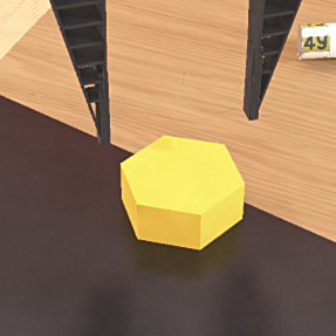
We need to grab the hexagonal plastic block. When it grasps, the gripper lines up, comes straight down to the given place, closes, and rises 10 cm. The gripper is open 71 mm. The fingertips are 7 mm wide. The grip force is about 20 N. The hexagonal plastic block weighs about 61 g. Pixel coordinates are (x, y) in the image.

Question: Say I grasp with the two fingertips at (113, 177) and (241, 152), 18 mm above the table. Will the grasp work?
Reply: Yes.
